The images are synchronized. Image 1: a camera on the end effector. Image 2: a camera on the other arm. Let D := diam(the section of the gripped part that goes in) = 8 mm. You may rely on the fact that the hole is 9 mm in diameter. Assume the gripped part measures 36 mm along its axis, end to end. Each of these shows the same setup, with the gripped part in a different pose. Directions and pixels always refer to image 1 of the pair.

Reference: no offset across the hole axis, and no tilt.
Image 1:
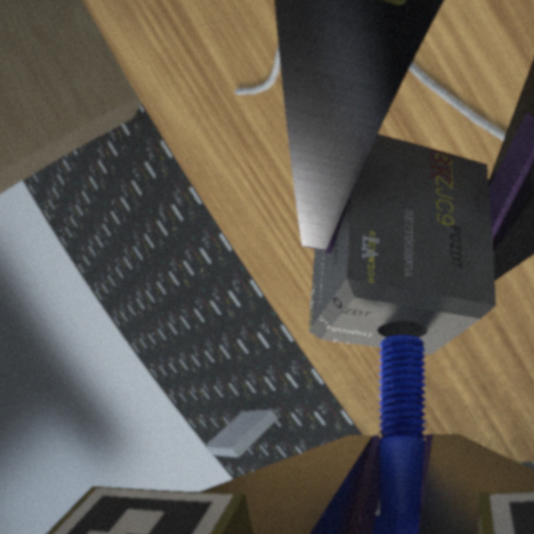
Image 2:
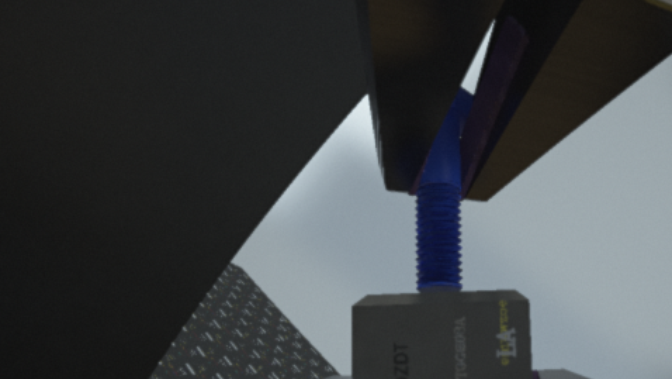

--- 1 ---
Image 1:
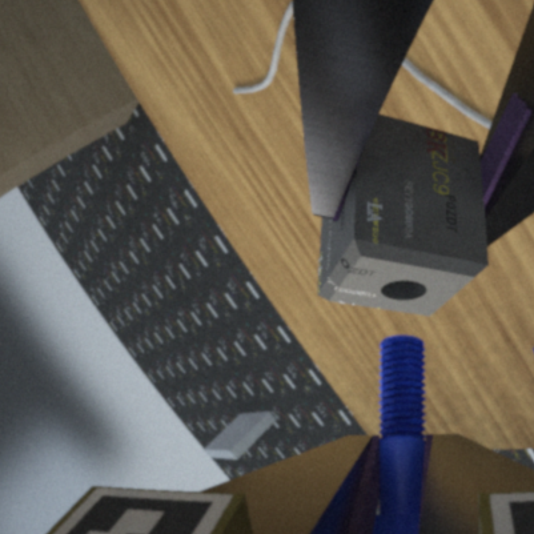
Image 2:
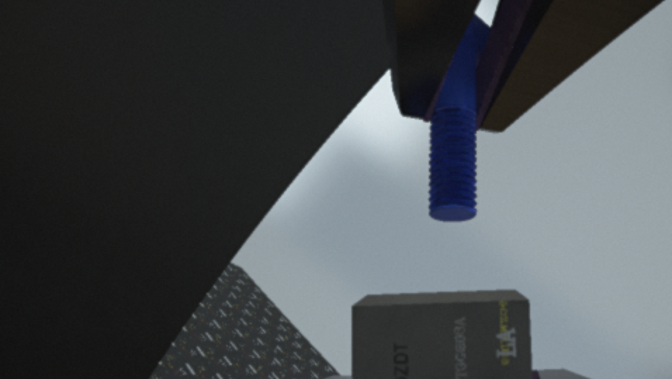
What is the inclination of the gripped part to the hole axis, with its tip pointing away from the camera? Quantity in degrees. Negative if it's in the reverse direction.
0

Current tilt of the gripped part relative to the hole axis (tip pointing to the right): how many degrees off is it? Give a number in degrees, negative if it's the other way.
1

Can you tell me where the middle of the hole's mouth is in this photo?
(403, 290)

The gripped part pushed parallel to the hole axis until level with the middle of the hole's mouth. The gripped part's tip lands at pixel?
(401, 275)

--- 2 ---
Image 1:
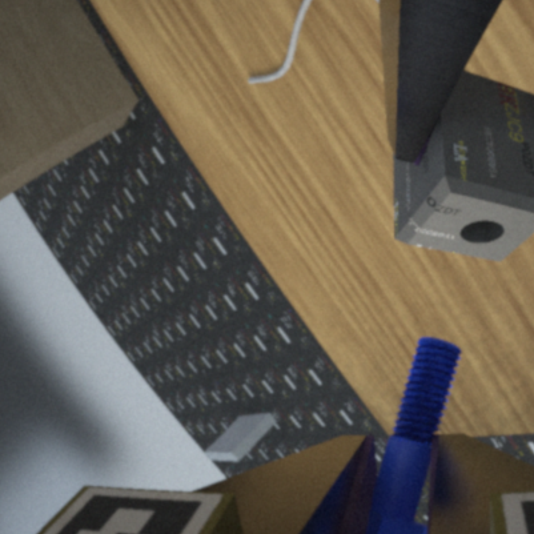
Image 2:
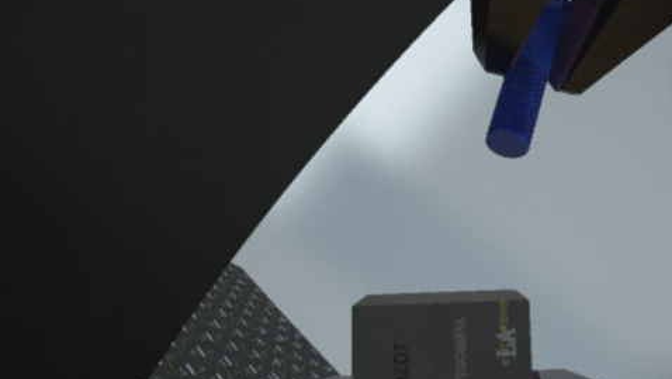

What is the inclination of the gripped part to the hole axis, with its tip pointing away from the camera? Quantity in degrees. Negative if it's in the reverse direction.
-4

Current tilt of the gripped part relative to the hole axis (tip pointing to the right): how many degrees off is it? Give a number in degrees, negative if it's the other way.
19

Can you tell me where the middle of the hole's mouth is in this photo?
(482, 232)

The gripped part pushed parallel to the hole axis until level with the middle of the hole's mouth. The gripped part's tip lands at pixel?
(433, 214)

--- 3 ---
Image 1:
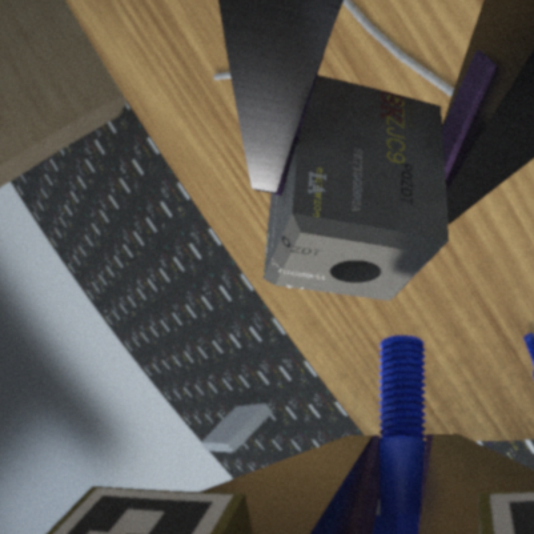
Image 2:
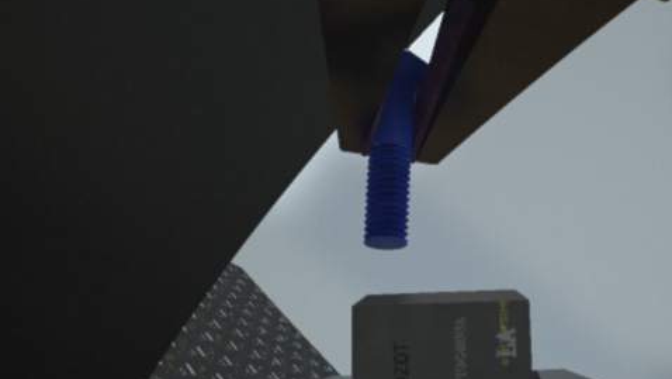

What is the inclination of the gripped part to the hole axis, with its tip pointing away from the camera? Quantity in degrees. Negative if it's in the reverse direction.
1

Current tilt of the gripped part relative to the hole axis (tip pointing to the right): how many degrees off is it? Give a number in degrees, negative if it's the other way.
2

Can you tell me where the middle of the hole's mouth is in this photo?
(355, 271)

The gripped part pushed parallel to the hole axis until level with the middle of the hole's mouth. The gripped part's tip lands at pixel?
(401, 285)

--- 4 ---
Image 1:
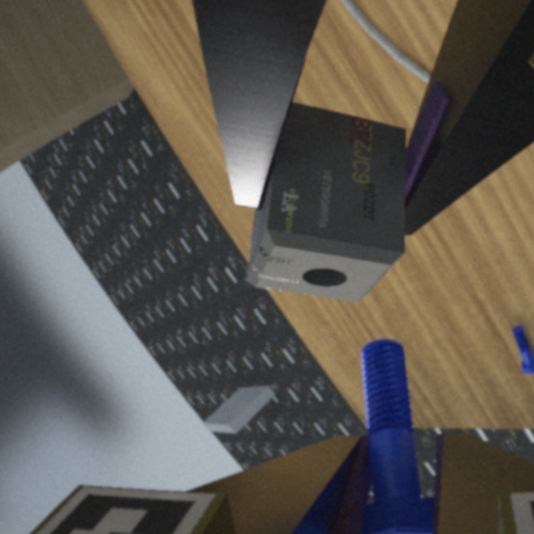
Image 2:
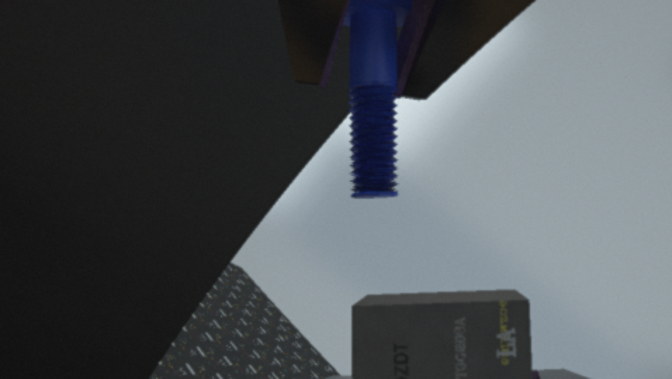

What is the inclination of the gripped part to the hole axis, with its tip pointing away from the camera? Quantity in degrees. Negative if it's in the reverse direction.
15

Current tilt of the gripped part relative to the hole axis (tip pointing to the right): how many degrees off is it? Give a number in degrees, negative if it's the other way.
-4

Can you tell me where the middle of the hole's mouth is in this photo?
(324, 277)

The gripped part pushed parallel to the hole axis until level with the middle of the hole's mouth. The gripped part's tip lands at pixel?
(383, 269)
